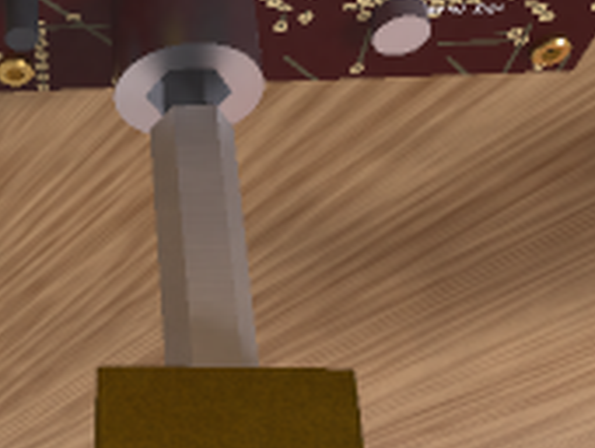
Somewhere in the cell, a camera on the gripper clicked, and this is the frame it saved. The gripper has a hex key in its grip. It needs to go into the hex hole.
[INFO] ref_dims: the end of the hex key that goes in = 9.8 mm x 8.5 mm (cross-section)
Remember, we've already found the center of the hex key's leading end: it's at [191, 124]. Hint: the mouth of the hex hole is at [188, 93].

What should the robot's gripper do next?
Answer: It's lined up and straight, so guide it straight in.
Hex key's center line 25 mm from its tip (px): [207, 316]
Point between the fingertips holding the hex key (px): [211, 418]
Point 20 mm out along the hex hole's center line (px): [201, 240]
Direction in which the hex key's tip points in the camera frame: [-0.02, -0.92, 0.40]
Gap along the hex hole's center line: 4.4 mm
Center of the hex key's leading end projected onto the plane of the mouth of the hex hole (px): [188, 93]
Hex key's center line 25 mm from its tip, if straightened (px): [207, 316]
